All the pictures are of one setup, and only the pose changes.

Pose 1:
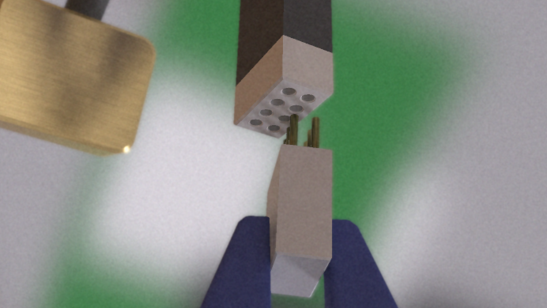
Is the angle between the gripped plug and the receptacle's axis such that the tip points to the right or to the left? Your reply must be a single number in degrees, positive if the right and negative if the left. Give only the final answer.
1
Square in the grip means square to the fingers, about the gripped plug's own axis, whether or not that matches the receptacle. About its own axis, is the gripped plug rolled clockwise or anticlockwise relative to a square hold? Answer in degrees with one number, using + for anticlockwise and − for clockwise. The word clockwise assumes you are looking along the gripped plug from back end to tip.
0
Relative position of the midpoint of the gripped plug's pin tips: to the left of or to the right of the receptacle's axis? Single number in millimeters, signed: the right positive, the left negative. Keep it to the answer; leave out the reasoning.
3.0
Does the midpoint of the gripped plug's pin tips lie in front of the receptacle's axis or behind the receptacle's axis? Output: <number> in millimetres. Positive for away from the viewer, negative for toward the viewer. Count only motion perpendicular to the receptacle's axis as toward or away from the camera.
6.7
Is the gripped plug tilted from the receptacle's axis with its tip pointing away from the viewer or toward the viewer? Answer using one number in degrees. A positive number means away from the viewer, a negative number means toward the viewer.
5
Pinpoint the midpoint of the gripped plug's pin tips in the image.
[299, 136]
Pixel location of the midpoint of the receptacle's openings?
[281, 111]
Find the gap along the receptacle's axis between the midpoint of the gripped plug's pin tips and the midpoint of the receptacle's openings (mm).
0.7

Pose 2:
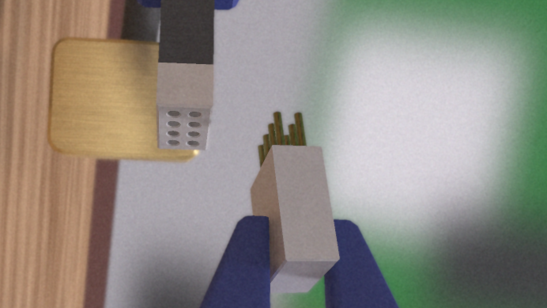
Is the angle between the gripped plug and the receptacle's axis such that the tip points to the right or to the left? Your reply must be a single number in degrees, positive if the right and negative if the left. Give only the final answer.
-4
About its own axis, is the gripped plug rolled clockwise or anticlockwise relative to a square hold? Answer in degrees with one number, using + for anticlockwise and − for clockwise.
-6
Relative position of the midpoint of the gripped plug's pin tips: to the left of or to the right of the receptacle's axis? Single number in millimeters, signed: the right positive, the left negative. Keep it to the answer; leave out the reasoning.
16.2
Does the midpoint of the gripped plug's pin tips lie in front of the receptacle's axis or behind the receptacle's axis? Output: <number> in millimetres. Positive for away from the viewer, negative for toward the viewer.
-0.8
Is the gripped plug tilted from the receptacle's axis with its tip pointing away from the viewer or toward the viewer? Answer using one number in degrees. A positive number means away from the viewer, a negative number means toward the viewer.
3
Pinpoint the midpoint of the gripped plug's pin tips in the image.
[279, 130]
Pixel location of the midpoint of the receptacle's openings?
[183, 129]
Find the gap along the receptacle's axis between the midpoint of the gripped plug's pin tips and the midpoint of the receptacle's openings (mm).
0.7

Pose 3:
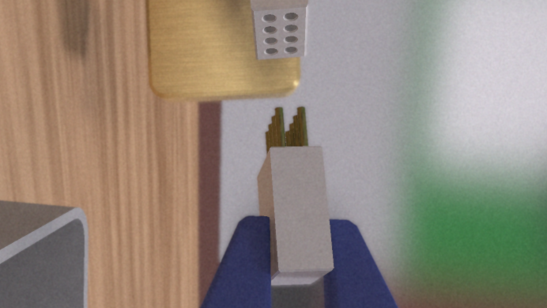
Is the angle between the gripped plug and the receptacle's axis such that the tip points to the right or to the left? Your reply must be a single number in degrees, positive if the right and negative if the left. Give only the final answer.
-2
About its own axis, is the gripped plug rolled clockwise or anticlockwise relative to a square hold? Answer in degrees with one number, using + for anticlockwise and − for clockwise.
0
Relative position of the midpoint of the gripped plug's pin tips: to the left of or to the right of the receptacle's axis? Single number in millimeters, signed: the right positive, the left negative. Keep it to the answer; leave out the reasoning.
-0.1
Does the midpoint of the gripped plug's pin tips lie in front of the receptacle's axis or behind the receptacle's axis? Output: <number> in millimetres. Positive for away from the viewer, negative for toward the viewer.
0.3
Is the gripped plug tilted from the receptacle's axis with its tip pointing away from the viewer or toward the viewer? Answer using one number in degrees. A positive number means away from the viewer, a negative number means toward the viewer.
-4
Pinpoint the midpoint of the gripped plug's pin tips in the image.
[284, 120]
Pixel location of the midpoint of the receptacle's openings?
[280, 35]
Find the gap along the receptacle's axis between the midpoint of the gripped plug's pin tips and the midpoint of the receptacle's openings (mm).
15.9

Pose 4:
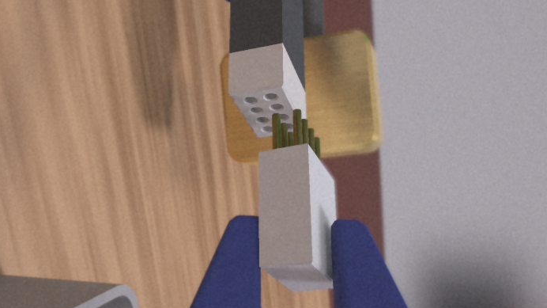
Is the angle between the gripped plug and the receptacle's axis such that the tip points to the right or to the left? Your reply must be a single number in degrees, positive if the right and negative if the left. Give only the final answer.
0
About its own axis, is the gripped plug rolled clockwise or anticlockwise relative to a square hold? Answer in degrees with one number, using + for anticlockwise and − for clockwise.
28
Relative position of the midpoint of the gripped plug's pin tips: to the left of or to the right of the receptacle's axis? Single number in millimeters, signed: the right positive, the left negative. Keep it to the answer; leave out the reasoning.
4.5
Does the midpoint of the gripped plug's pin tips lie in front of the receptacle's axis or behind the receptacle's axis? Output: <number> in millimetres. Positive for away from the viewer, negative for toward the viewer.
-0.5
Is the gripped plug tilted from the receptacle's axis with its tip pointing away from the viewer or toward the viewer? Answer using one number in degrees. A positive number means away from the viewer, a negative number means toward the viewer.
-1
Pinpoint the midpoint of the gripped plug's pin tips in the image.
[296, 127]
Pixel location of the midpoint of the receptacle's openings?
[269, 114]
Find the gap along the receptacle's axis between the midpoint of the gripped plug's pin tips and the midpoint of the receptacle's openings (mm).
3.0

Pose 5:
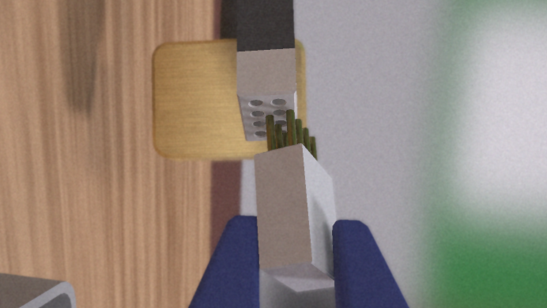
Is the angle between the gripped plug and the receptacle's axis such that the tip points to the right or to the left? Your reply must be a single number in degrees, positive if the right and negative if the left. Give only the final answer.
-3
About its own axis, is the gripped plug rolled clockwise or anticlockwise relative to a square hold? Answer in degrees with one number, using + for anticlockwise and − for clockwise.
30
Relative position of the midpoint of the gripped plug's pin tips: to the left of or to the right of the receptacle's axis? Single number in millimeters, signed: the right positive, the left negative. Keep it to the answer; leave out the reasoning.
3.6
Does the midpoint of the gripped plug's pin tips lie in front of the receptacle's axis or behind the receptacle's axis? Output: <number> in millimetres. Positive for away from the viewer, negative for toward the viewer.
2.5
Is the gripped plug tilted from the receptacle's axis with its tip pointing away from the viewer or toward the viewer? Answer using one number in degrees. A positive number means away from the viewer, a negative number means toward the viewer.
0
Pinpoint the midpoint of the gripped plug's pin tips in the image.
[291, 127]
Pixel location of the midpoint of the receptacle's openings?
[269, 119]
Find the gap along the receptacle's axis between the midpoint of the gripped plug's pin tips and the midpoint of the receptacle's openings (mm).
0.3

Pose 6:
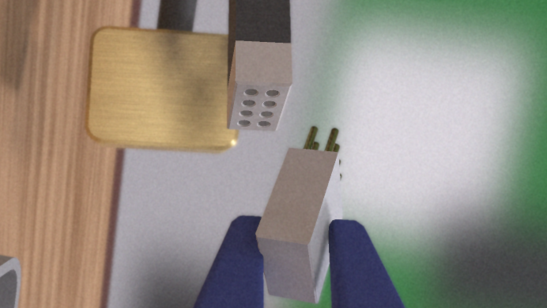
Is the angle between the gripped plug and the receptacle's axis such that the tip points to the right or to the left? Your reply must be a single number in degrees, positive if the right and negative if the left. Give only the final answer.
16
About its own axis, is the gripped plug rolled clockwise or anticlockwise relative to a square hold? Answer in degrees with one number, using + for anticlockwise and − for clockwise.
15
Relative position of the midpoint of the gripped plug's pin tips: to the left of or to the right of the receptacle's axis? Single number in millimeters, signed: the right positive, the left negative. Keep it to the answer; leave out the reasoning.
11.5
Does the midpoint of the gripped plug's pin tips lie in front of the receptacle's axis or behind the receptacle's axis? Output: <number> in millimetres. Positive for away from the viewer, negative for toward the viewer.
5.9
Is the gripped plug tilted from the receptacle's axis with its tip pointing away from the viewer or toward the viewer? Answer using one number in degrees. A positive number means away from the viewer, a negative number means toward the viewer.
20
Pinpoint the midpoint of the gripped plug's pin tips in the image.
[326, 152]
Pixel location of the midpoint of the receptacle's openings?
[257, 109]
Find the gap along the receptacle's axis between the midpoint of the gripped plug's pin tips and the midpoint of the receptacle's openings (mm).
5.8

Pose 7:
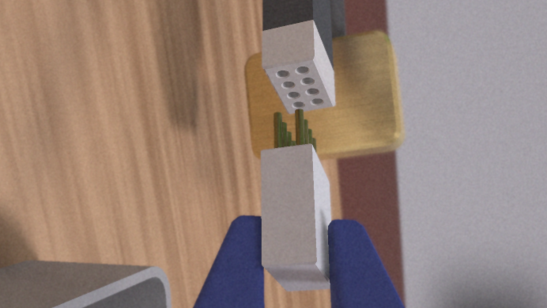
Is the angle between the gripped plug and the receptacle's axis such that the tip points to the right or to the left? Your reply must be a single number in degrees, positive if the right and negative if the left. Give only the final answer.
0
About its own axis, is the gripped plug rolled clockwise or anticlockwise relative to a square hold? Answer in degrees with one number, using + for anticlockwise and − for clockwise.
23
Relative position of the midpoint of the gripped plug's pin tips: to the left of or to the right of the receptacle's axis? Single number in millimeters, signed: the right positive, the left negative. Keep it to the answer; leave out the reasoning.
-1.0
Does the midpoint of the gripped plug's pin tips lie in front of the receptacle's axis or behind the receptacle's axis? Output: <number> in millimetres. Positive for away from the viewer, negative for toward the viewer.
-4.6
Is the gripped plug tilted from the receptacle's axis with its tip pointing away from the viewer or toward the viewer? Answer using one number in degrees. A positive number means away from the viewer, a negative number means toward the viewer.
-3
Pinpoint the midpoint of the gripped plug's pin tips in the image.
[295, 127]
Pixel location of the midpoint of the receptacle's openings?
[300, 88]
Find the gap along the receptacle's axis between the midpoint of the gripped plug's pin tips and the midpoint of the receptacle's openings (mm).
10.6

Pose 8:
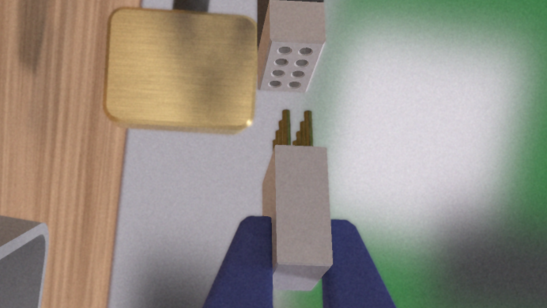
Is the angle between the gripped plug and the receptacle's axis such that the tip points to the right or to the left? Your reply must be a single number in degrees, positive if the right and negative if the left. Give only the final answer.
0
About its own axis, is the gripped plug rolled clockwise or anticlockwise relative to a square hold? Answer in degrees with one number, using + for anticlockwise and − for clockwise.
0
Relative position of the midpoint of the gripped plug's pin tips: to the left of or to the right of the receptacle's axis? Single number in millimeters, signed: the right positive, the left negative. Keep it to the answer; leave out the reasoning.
0.0
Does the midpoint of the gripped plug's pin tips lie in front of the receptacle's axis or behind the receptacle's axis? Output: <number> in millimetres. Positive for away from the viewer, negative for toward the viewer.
0.0
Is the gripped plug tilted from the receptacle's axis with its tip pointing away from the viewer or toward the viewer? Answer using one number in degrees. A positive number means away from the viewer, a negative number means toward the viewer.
0
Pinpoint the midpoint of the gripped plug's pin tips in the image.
[291, 127]
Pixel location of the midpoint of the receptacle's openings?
[289, 68]
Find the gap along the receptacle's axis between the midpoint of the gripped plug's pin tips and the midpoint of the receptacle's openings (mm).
11.4
